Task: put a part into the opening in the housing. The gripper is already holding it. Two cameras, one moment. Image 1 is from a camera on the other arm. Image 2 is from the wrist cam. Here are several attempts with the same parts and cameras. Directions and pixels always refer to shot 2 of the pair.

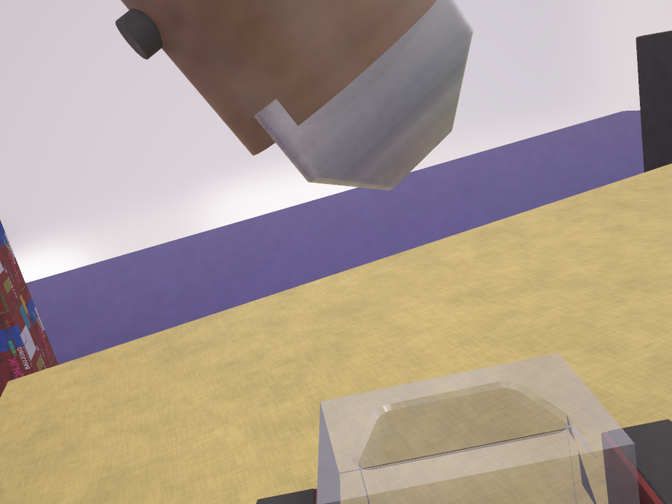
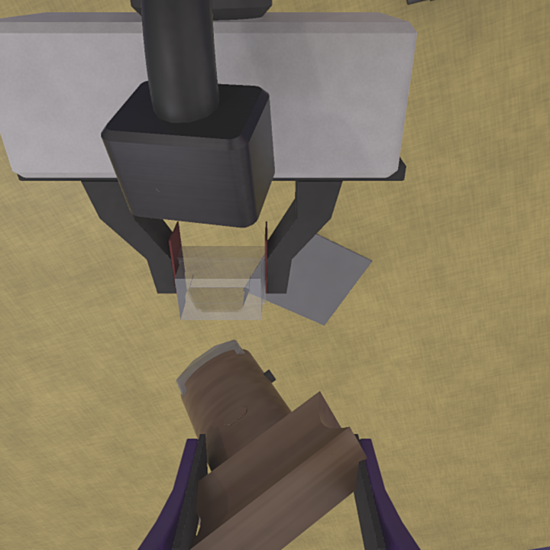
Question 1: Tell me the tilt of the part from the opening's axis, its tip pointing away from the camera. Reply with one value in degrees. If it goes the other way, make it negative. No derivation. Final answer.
13

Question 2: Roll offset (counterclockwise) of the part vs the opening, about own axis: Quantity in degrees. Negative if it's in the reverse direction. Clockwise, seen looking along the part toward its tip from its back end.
24

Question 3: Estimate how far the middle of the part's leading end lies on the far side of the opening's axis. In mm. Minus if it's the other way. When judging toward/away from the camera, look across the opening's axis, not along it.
1.9

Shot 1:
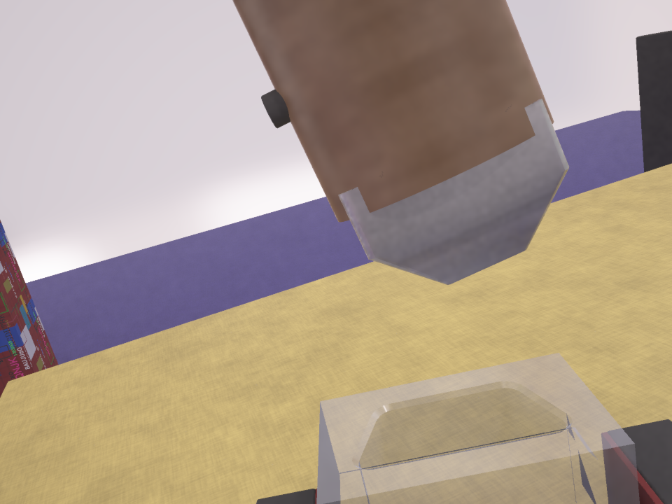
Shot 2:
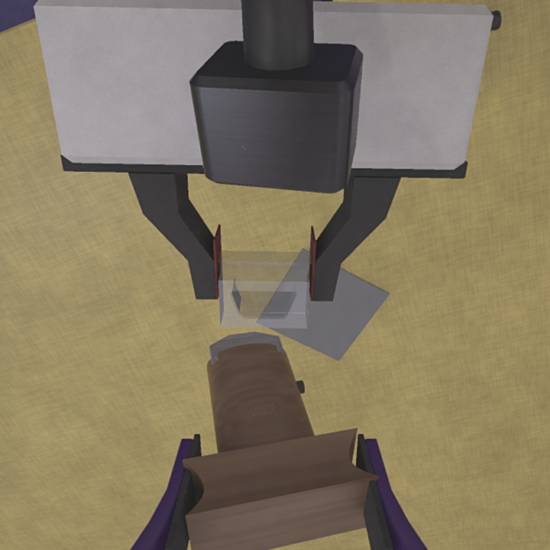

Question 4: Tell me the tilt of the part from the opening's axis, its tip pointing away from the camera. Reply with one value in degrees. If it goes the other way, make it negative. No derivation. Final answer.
-5

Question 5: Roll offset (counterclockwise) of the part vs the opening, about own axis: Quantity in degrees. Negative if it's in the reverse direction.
1

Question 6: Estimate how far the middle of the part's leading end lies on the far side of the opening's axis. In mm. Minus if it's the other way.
3.5
